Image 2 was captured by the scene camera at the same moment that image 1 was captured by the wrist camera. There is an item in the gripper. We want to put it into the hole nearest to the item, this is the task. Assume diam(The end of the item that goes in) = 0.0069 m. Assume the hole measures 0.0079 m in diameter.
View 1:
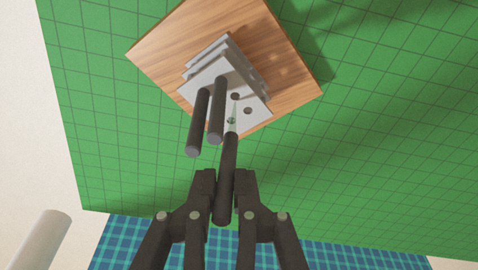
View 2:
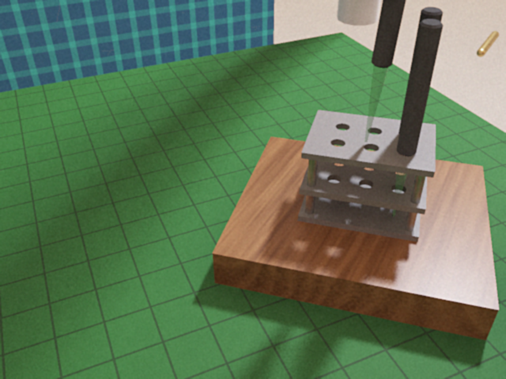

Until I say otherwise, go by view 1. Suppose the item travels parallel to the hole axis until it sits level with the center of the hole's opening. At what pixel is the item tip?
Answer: (235, 100)
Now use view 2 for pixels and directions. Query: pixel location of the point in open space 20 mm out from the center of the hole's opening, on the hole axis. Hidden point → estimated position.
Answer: (376, 113)
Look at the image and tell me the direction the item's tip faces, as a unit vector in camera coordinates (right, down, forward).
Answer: [-0.04, 0.80, 0.59]
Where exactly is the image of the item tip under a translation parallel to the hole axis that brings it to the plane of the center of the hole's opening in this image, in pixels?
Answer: (365, 144)
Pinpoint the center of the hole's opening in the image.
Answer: (371, 147)
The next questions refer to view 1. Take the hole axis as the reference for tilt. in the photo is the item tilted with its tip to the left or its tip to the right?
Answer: right
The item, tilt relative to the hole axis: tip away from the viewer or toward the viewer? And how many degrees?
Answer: 1 deg away
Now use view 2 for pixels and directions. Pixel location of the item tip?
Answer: (365, 141)
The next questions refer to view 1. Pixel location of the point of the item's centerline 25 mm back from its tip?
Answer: (233, 120)
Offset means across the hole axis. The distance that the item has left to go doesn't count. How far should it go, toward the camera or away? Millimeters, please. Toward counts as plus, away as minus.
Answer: +4.1 mm
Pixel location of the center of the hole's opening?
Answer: (235, 96)
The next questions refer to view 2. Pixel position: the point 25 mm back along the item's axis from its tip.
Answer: (374, 97)
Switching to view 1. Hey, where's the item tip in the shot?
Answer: (235, 101)
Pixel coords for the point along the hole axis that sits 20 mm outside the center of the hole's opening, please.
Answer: (234, 111)
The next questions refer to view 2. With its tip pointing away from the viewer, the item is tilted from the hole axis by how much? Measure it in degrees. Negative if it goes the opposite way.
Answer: -1
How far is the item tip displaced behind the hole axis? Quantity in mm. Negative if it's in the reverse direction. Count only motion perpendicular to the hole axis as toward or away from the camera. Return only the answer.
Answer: 2.4
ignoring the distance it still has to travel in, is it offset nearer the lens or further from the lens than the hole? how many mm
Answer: further from the lens, 2.4 mm
